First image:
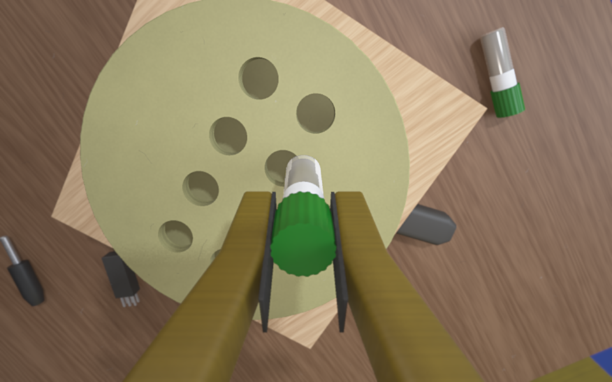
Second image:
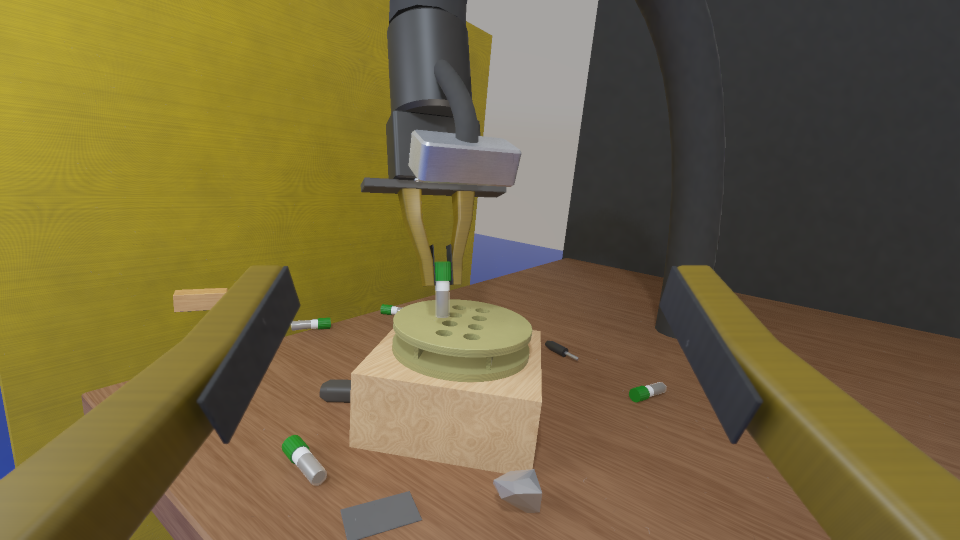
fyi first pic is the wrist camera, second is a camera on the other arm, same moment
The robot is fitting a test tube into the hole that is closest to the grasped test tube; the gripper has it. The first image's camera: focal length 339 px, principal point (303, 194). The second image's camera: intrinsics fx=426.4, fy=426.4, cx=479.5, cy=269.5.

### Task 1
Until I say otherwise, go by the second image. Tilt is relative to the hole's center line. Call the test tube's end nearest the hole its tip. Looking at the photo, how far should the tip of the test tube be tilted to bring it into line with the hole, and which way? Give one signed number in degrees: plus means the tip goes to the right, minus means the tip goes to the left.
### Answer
-5°
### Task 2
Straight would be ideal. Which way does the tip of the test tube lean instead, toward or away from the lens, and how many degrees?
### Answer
Toward the lens, 9°
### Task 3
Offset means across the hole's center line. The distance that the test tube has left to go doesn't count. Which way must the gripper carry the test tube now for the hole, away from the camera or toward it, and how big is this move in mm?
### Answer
Away from the camera, 3.1 mm.
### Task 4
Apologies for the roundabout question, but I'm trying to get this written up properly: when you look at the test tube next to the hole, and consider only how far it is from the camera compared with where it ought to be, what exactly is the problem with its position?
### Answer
It's too close to the camera
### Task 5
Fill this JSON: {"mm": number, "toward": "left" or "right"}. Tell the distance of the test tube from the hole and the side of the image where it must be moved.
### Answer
{"mm": 5.7, "toward": "right"}
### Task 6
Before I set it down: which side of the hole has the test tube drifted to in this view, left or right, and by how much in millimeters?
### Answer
Left, 5.7 millimeters
